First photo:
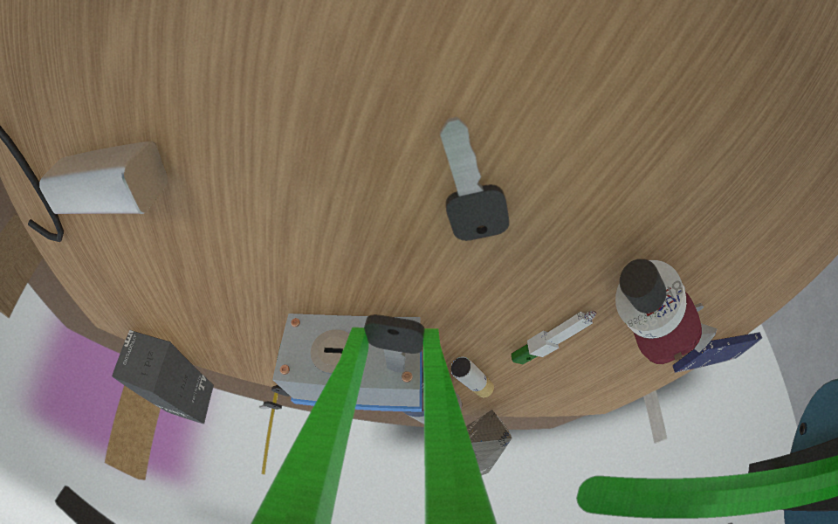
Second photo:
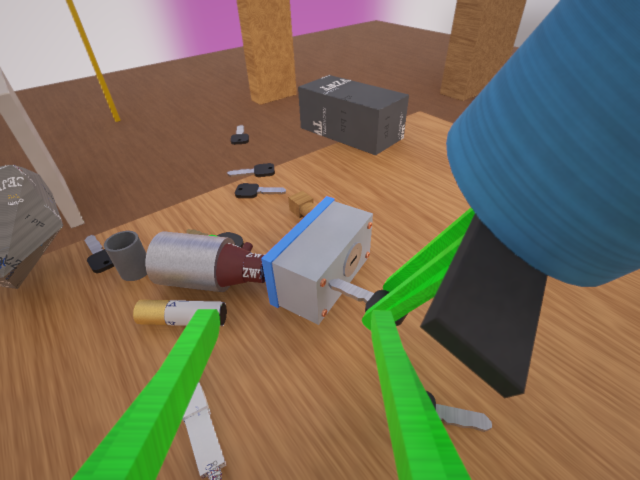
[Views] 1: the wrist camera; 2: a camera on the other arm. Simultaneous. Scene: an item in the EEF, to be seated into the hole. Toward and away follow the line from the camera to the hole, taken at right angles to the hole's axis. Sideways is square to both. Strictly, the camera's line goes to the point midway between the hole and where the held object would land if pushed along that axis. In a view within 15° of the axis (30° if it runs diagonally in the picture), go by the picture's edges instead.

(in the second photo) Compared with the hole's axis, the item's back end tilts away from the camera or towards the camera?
towards
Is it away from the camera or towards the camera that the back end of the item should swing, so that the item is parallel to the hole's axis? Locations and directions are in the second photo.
away
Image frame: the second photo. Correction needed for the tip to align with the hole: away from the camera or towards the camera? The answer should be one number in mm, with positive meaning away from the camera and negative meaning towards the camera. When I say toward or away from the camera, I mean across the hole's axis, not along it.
26.2
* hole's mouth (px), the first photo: [333, 350]
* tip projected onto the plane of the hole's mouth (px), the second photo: [328, 281]
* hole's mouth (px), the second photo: [353, 260]
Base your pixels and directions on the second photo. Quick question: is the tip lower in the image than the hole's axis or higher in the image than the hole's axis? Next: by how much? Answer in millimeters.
17.1 mm lower
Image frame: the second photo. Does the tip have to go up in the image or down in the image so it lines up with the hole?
up
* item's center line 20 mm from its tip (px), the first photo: [396, 352]
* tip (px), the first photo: [397, 369]
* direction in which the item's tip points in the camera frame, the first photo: [-0.03, 0.61, 0.79]
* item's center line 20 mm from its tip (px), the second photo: [362, 296]
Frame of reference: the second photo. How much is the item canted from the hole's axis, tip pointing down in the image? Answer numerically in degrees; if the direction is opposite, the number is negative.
0
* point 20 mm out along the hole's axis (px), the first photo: [322, 329]
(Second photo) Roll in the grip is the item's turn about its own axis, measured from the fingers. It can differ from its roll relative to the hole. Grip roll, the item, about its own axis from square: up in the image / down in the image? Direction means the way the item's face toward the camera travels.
up
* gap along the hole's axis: 0.8 mm
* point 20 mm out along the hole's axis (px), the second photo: [383, 271]
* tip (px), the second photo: [329, 282]
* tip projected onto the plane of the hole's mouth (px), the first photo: [397, 370]
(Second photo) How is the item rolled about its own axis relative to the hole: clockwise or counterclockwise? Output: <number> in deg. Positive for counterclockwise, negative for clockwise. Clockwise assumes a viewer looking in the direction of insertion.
-8
